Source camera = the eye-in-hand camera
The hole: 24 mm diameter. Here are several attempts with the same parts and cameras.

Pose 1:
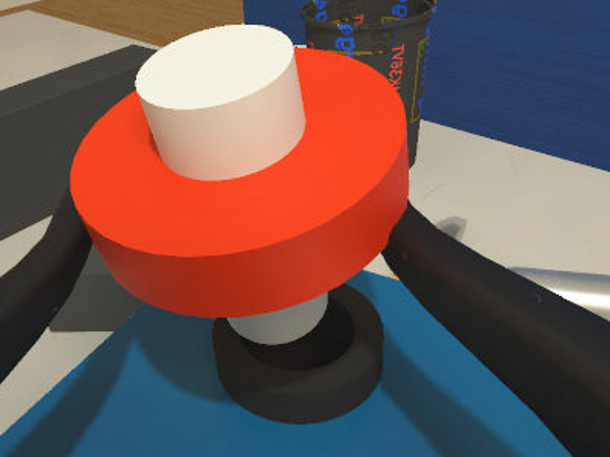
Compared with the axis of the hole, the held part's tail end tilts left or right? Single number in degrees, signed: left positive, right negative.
+7
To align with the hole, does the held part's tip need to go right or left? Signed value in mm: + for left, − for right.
-3.7
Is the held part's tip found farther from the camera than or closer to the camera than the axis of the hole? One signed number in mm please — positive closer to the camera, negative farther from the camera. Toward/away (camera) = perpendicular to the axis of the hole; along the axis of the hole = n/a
-0.1
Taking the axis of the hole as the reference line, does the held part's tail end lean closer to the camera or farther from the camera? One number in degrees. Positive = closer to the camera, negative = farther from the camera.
+10
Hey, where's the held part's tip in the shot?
[276, 303]
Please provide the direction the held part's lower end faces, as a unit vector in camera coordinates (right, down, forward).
[0.22, 0.76, 0.61]
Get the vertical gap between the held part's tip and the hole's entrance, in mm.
6.6

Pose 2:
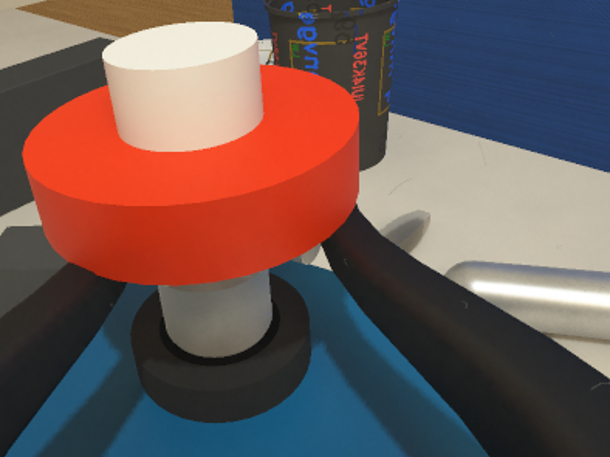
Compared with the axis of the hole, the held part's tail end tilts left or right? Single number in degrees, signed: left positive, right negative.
0
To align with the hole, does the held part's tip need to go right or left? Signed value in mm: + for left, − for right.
0.0
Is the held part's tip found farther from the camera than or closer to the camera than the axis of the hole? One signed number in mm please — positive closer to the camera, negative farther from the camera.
0.0
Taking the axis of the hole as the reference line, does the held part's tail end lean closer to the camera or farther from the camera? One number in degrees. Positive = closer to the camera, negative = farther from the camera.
0
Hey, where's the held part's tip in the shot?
[219, 319]
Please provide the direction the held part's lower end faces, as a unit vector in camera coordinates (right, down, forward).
[0.10, 0.87, 0.48]
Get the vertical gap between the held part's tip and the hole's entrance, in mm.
0.2

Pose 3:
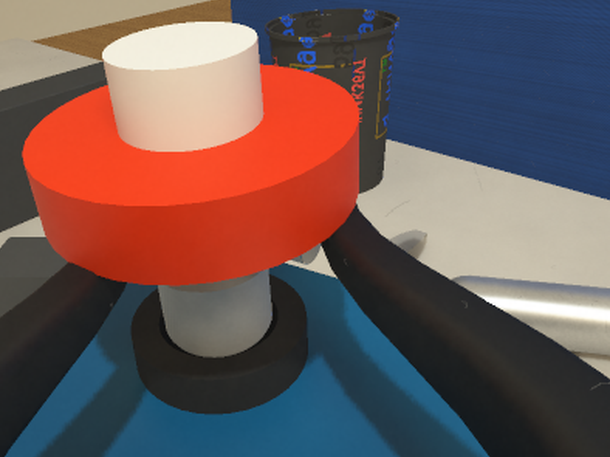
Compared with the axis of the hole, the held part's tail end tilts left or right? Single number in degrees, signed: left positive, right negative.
+1
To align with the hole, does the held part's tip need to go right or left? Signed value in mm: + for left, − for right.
+0.1
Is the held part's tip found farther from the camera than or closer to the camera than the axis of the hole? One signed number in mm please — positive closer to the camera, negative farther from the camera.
+2.2
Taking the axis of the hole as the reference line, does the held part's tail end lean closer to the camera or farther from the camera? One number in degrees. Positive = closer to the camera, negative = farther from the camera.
+3
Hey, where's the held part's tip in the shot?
[219, 319]
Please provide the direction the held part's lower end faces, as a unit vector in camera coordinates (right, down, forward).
[0.10, 0.87, 0.48]
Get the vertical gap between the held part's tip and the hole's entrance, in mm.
0.8

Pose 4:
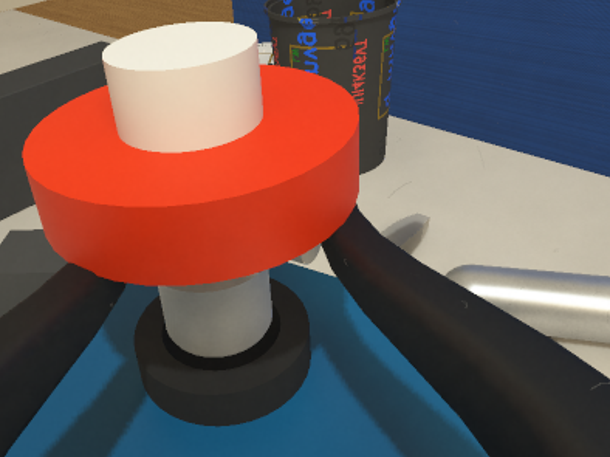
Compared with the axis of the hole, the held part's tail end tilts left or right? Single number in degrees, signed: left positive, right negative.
0
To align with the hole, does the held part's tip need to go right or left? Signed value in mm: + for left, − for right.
-0.1
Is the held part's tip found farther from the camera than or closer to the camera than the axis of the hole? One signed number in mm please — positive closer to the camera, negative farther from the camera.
+1.2
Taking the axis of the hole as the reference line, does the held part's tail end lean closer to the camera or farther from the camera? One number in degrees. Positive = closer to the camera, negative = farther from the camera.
0
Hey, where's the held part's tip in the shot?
[219, 319]
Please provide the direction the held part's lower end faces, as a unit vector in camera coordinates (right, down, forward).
[0.10, 0.87, 0.48]
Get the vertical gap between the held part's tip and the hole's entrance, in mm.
2.6

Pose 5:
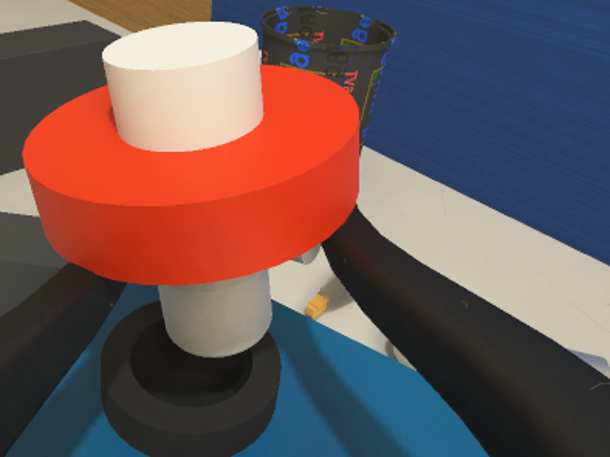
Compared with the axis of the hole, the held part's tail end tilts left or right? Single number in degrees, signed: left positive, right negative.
+10
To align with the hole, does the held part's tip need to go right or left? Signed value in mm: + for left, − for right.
+4.7
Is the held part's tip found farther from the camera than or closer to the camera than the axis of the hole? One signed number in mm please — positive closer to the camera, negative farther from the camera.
-4.4
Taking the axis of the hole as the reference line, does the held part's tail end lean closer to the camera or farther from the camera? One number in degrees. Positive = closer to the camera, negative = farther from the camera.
-1
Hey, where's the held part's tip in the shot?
[219, 319]
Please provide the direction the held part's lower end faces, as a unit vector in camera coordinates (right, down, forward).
[0.10, 0.87, 0.48]
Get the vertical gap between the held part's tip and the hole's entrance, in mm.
6.1

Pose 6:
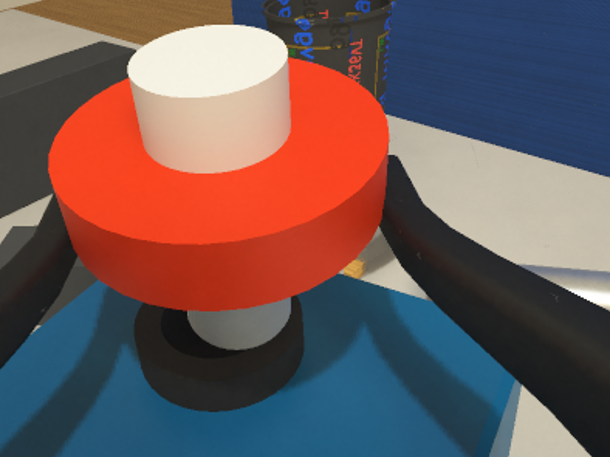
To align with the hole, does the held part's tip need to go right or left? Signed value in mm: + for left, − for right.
+4.6
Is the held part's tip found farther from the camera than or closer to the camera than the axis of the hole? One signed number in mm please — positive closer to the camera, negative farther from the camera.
+2.6
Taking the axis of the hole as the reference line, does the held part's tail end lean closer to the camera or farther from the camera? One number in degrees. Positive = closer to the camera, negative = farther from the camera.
+8
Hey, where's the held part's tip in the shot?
[239, 309]
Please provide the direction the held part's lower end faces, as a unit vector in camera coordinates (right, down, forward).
[0.10, 0.80, 0.60]
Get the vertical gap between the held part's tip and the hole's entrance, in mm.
3.2

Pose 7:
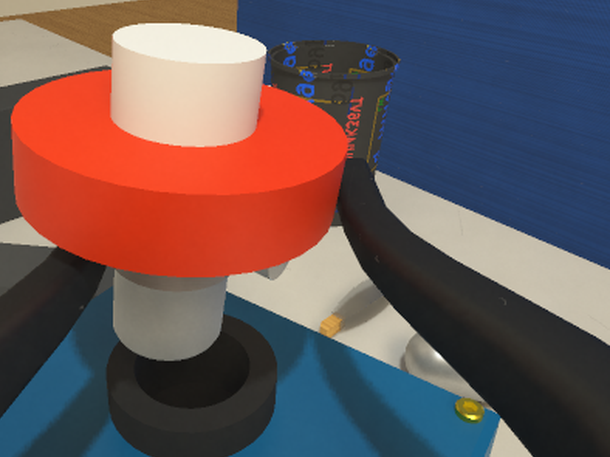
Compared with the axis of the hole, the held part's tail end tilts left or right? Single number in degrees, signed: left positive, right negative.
-5
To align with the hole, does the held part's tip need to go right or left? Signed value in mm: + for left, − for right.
-4.8
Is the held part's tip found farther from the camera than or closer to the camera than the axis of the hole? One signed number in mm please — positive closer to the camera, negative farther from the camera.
+1.9
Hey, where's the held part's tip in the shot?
[167, 324]
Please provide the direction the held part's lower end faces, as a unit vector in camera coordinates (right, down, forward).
[-0.11, 0.89, 0.44]
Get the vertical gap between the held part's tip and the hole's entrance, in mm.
12.1

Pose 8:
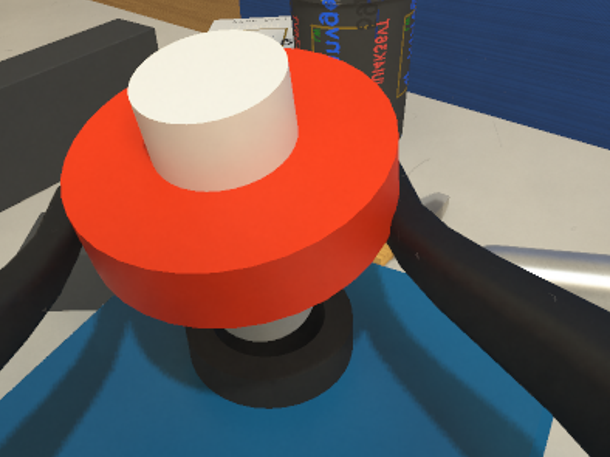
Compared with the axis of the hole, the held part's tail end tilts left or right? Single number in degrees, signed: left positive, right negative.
+5
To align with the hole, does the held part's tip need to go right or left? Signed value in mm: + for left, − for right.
-0.5
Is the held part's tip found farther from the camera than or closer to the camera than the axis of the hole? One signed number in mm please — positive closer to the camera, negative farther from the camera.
+0.5
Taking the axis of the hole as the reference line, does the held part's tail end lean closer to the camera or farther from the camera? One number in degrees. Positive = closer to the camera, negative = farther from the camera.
+10
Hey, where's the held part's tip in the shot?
[264, 299]
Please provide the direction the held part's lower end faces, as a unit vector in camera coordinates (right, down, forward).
[0.19, 0.72, 0.67]
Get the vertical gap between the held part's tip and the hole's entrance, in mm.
4.3
